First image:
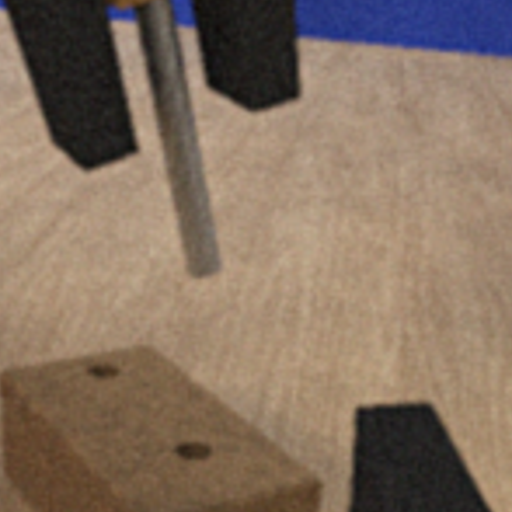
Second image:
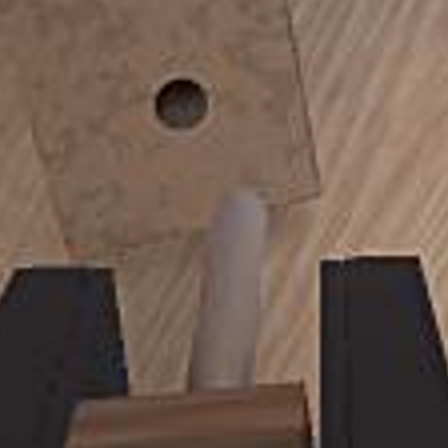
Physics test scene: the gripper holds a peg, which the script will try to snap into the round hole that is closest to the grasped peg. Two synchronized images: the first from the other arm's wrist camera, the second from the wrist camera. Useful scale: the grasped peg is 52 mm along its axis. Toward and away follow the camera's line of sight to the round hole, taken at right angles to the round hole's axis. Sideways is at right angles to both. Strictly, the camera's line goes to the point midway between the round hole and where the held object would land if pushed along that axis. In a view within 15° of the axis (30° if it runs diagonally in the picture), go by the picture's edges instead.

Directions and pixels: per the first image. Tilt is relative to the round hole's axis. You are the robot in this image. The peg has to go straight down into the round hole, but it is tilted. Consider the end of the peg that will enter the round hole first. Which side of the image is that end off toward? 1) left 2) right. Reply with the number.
2
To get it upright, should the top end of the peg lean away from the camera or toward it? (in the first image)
away
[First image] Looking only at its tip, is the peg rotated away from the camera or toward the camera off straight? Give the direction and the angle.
Away from the camera, 9°
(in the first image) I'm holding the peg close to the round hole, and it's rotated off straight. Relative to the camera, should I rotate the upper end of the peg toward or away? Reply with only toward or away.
away
